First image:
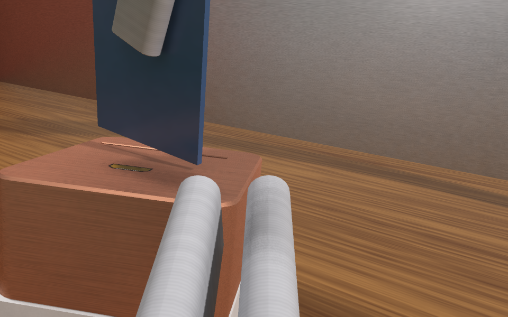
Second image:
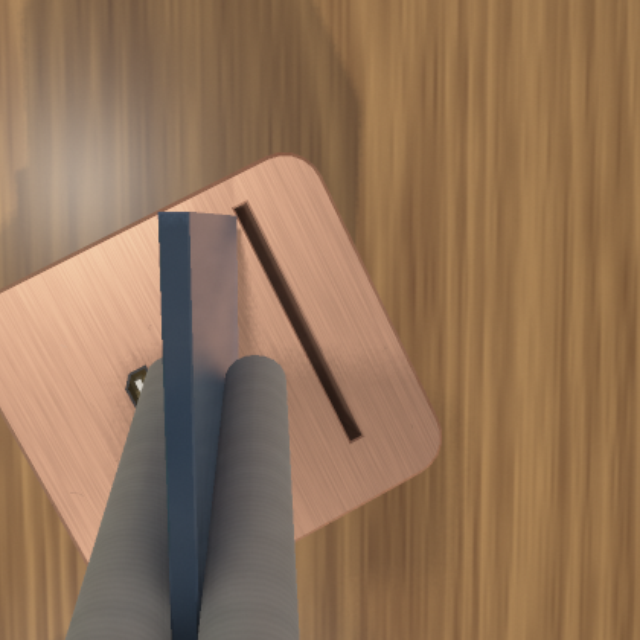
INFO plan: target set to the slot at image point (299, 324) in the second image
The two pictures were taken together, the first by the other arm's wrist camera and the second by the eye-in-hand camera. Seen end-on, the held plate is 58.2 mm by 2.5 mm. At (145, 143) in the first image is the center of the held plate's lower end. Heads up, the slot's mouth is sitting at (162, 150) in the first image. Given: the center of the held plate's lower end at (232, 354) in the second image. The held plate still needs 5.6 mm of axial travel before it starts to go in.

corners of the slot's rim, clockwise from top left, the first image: (99, 143), (102, 142), (227, 157), (225, 158)
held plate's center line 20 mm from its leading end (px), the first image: (145, 96)
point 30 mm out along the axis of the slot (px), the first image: (166, 83)
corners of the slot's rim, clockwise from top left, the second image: (234, 208), (246, 202), (362, 435), (350, 441)
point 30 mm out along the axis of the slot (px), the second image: (335, 334)
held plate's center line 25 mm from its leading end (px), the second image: (224, 384)
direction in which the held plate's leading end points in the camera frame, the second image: [0.04, -0.17, 0.99]
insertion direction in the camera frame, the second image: [-0.12, -0.06, 0.99]
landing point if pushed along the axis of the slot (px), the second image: (229, 352)
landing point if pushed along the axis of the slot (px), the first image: (145, 156)

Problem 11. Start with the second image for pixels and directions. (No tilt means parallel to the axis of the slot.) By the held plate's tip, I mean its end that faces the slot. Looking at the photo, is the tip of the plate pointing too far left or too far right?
It's pointing too far right.

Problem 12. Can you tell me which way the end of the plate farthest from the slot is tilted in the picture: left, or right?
Left

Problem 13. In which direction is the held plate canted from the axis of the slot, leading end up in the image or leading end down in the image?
up

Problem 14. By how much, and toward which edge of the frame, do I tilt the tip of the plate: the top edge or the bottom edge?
6° toward the bottom edge

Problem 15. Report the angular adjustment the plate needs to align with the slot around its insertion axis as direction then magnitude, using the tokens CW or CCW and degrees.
CCW 26

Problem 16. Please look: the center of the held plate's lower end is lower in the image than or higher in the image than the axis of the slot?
lower

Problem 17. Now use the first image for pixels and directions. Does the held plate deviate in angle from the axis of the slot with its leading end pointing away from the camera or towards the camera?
away
